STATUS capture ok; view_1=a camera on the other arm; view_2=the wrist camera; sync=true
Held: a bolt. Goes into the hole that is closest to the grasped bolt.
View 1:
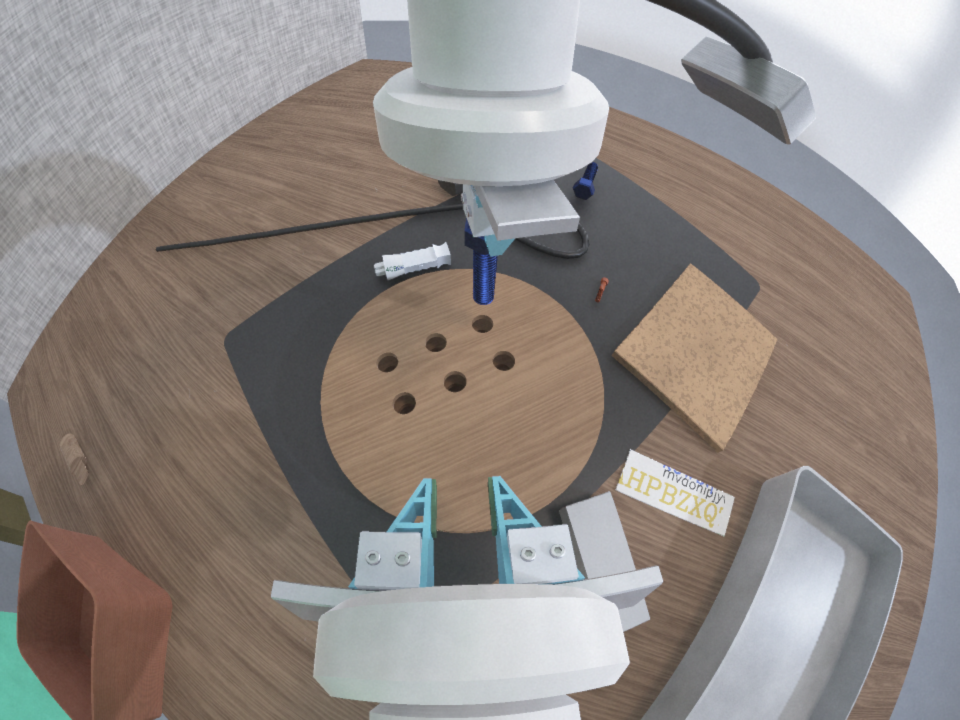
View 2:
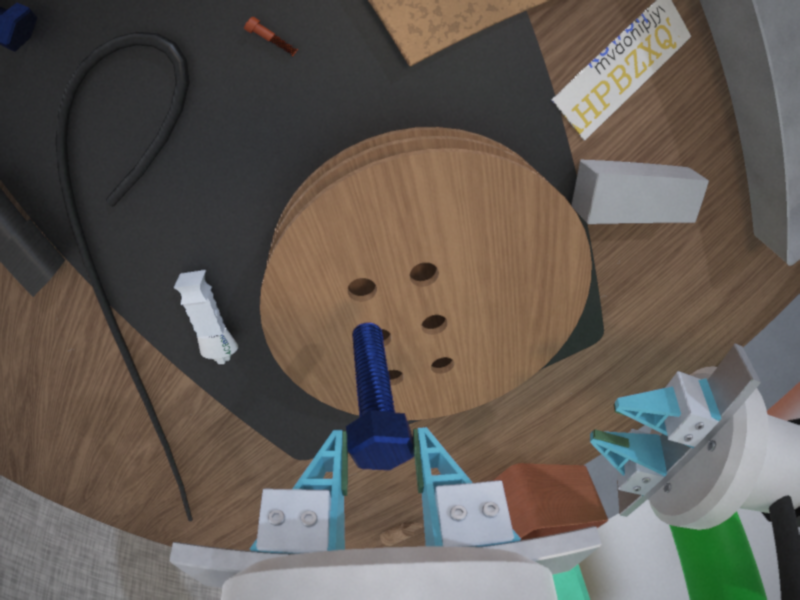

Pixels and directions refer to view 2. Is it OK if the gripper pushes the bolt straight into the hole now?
Yes. It's lined up and straight, so push it straight in.
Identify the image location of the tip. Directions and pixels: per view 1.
(483, 297)
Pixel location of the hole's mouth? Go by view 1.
(482, 323)
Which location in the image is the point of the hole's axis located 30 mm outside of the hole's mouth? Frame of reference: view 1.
(484, 293)
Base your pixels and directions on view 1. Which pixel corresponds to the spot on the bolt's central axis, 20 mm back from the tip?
(484, 273)
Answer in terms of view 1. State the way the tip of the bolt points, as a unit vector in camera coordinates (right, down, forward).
[-0.02, 0.46, 0.89]
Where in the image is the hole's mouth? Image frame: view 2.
(362, 290)
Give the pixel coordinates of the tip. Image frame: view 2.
(366, 332)
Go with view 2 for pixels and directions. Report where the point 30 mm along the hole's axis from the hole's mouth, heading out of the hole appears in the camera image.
(367, 337)
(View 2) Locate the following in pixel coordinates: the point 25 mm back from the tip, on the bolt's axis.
(373, 381)
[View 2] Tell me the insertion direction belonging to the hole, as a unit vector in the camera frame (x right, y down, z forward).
[-0.13, -0.62, 0.77]
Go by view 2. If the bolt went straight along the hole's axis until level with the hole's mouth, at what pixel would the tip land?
(362, 290)
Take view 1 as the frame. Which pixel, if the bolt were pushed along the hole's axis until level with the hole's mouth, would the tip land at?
(482, 324)
